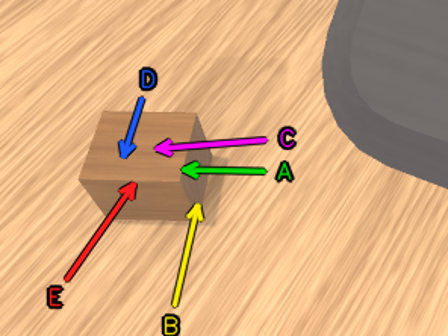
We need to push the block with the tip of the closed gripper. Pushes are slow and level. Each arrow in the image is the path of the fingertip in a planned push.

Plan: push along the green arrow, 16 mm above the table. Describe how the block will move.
It slides along with almost no turn.
